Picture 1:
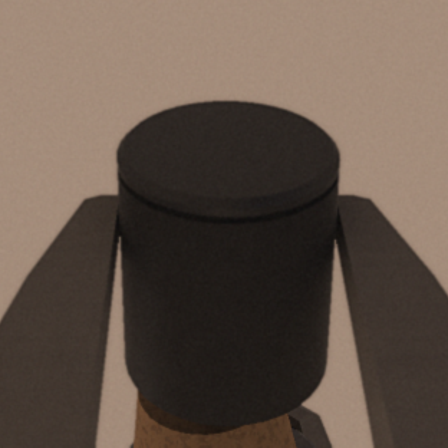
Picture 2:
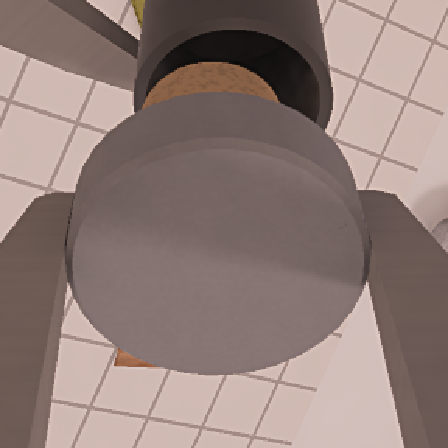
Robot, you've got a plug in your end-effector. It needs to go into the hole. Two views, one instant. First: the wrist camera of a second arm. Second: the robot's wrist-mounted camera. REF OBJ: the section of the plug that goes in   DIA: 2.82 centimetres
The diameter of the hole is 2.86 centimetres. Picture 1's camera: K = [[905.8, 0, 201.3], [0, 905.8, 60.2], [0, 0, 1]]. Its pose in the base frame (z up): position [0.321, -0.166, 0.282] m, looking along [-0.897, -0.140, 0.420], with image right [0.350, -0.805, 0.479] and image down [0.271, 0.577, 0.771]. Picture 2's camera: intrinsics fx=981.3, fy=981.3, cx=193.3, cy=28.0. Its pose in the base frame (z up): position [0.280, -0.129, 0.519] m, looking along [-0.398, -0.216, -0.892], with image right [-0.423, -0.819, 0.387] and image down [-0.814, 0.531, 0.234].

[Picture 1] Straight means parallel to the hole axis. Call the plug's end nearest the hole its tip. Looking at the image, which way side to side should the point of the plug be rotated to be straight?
Right
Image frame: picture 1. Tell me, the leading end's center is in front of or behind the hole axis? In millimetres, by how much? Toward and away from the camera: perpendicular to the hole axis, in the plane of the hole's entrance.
2.1 mm in front
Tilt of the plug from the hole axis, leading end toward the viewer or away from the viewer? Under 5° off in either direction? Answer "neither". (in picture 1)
neither
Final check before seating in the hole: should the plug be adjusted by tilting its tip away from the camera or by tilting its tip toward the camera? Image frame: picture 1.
It should be adjusted by tilting its tip 2° toward the camera.
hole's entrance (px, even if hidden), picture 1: [225, 350]
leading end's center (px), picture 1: [207, 383]
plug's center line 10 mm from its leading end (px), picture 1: [212, 432]
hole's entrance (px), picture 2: [232, 103]
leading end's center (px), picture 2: [211, 124]
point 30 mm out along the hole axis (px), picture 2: [236, 233]
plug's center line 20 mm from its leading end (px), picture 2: [215, 201]
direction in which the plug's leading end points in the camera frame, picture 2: [-0.01, -0.46, 0.89]
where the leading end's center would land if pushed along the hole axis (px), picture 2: [211, 105]
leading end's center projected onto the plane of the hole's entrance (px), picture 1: [207, 359]
